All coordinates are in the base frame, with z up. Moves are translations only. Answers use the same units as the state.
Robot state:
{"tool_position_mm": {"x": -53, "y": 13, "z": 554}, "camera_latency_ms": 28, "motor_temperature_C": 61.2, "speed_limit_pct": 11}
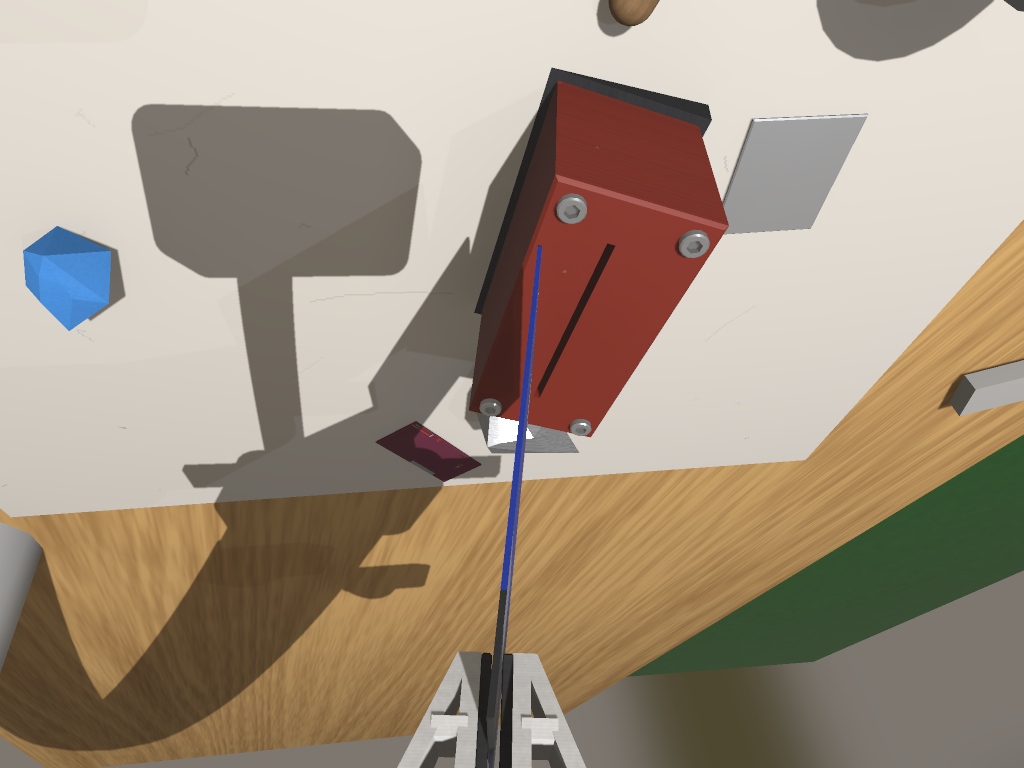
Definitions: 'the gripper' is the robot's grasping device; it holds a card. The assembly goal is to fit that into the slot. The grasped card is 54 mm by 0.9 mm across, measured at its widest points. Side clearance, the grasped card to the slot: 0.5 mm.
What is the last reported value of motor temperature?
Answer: 61.2 C
